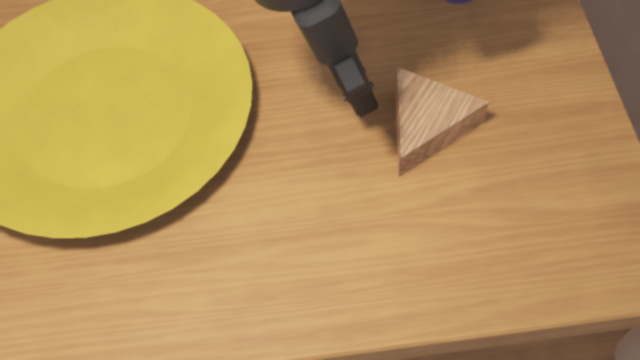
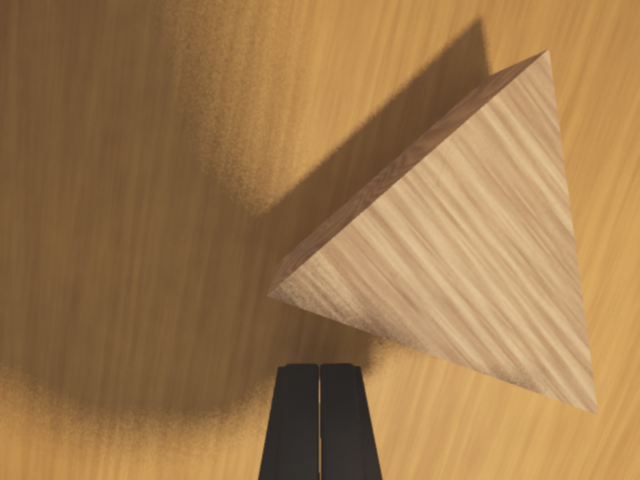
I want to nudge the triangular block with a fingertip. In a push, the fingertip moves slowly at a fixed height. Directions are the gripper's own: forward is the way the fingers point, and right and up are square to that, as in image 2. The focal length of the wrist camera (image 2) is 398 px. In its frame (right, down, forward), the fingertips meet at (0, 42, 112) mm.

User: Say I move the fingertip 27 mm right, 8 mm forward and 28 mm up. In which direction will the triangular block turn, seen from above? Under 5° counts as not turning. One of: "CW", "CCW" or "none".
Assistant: none
